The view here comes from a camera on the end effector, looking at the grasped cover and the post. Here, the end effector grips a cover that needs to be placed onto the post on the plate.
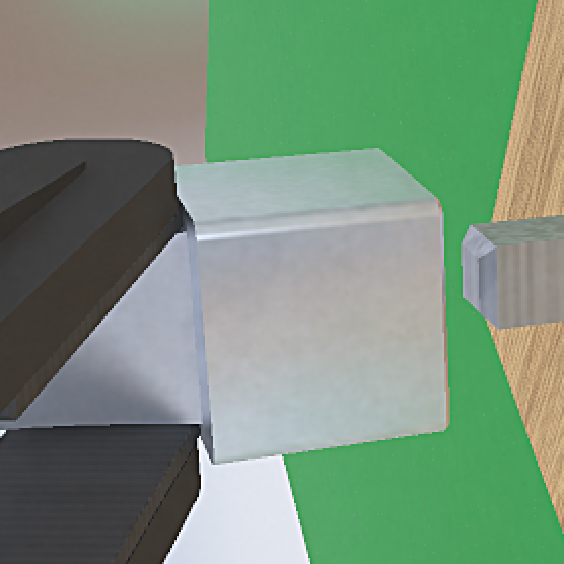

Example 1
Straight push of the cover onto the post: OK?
Yes. It's lined up and straight, so push it straight on.

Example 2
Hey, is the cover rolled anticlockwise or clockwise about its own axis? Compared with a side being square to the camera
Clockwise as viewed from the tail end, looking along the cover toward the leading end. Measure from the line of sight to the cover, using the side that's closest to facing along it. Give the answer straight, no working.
Clockwise

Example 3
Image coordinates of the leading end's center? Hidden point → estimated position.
x=414, y=284

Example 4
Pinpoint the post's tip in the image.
x=470, y=278

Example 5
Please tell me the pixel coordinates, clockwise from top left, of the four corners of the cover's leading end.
x=379, y=144, x=443, y=199, x=451, y=435, x=388, y=357

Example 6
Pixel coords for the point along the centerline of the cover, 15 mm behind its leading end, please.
x=189, y=311

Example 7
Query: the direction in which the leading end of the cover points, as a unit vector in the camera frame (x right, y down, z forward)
[0.93, -0.12, 0.35]

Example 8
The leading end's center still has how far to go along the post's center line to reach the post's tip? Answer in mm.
4.0 mm

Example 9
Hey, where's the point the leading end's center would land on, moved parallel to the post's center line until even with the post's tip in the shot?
x=470, y=278

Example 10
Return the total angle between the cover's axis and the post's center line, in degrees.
0 degrees
